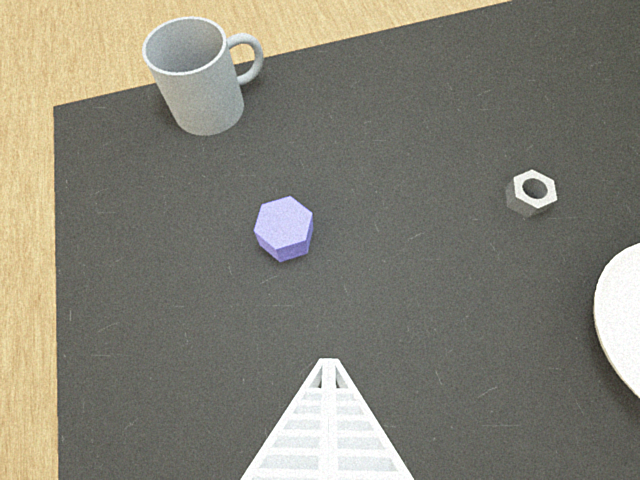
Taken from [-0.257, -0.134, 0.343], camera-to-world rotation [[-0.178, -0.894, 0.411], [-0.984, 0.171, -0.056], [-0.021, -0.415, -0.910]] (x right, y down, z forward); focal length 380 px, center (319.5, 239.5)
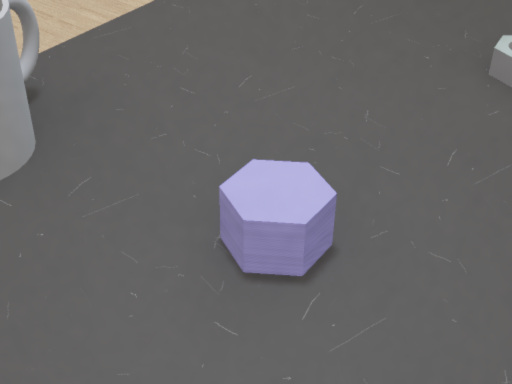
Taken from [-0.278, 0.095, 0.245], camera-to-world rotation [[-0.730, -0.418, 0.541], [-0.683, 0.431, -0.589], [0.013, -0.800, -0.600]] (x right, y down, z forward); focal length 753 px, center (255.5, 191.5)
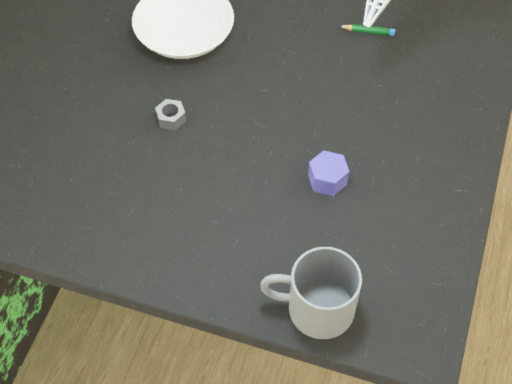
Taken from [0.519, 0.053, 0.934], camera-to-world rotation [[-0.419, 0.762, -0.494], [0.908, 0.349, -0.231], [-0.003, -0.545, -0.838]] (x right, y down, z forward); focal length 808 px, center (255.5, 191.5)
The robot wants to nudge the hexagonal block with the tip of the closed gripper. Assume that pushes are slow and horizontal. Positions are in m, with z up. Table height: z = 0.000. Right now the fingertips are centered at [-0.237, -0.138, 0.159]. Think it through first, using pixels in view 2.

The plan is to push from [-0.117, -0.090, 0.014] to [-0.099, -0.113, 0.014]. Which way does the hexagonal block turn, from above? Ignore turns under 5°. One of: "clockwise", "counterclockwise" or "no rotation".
Center of mass: [276, 216]
Path: [270, 276] to [274, 234]
The line of the push goes through the center of mass.
That leaves almost no lever to turn it.
Answer: no rotation
